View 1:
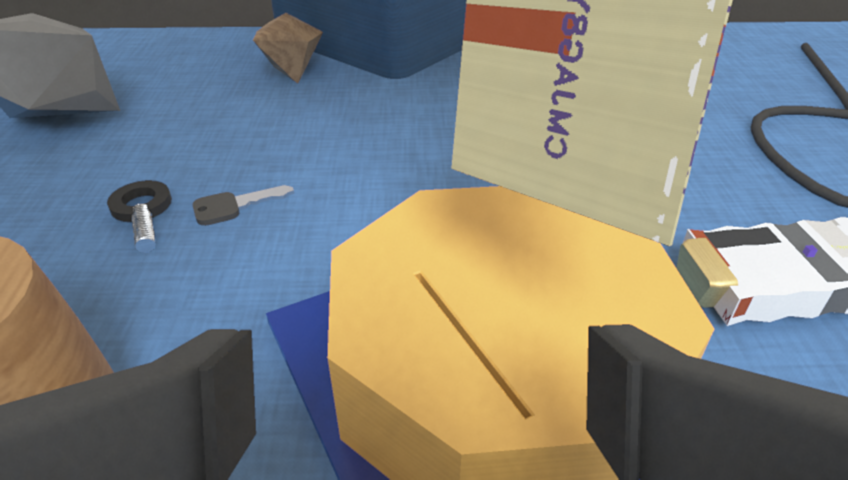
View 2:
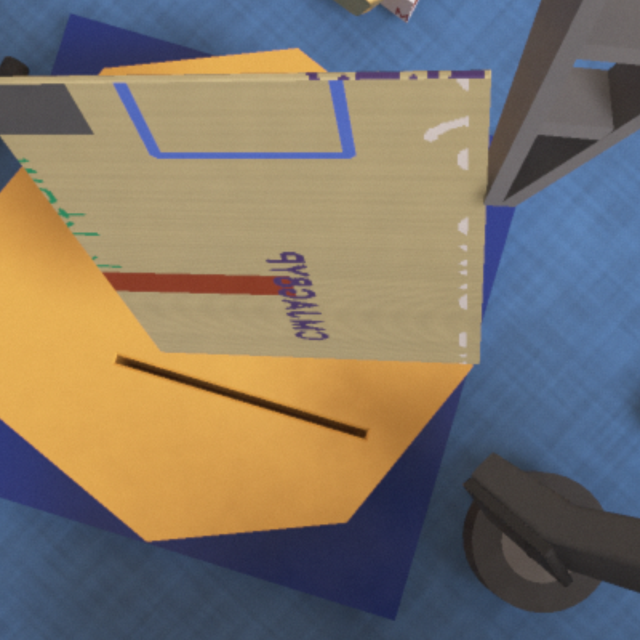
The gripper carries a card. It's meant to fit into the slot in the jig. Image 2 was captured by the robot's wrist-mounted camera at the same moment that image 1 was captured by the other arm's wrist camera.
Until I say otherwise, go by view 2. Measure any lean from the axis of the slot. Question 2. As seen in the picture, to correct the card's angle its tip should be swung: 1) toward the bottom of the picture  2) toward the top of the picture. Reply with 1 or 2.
2
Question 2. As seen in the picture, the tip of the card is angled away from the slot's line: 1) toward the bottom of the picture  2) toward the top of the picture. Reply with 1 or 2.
1
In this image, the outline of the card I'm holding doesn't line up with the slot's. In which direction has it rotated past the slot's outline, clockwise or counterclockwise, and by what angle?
Counterclockwise, 13°.
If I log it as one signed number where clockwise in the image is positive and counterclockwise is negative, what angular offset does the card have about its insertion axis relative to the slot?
-13°
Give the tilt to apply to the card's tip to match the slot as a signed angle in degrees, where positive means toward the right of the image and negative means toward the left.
-9°
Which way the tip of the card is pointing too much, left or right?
It points too much to the right.
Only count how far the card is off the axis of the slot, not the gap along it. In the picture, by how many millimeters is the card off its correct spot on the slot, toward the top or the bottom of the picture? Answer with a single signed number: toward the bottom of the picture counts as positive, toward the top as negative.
-5.2 mm
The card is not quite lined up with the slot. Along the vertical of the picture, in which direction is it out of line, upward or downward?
Upward
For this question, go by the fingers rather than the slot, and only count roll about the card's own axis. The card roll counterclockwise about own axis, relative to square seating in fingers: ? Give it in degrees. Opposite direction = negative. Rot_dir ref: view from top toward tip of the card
-1
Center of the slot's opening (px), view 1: [466, 335]
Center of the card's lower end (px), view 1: [545, 201]
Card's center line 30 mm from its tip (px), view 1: [569, 46]
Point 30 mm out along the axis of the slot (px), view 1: [472, 246]
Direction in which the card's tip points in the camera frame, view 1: [-0.07, 0.92, 0.38]
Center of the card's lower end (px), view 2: [316, 356]
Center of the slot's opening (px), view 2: [240, 396]
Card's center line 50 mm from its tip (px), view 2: [270, 230]
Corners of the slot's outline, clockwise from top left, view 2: [119, 355], [365, 430], [362, 438], [116, 363]
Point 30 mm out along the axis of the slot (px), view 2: [236, 391]
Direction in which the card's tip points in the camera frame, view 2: [0.18, 0.32, 0.93]
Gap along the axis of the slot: 4.69 cm
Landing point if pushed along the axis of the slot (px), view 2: [306, 371]
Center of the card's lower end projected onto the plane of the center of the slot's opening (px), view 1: [521, 353]
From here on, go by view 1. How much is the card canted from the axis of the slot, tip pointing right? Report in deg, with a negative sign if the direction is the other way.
-1
